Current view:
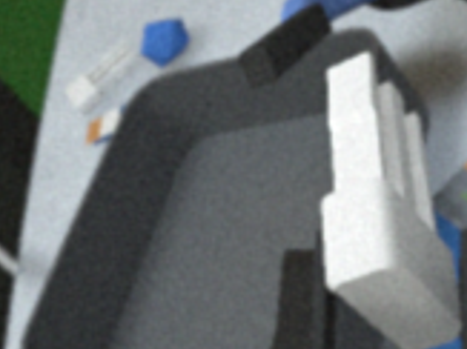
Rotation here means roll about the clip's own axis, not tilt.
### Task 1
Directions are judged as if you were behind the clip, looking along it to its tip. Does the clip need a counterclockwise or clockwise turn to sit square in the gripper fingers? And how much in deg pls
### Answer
clockwise, 26°
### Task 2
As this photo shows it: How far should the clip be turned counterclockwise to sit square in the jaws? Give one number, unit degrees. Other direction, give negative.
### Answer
-26
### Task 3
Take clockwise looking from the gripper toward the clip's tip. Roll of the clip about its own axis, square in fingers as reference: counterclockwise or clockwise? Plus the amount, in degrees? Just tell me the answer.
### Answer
counterclockwise, 26°
